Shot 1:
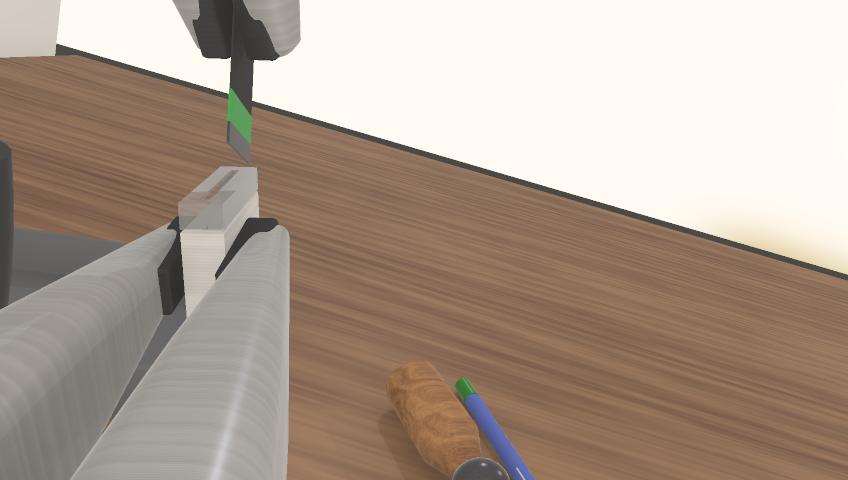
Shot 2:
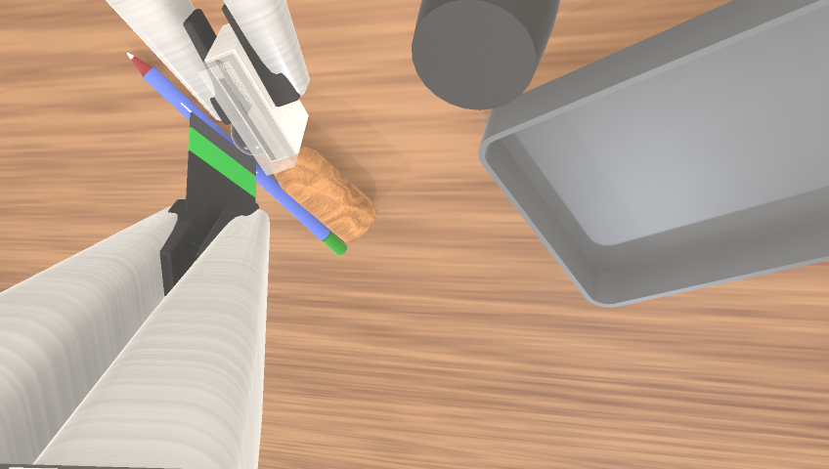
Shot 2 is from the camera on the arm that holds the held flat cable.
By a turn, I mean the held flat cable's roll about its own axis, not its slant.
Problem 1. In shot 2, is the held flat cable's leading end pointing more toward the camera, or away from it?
Away

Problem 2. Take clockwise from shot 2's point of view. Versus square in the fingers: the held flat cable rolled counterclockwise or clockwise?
Counterclockwise

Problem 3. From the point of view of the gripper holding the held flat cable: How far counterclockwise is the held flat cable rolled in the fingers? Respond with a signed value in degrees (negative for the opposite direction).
27

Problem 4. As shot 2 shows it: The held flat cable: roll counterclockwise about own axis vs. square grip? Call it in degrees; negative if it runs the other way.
27

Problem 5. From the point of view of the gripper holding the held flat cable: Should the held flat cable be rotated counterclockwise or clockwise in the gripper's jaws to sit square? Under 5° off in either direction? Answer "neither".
Clockwise
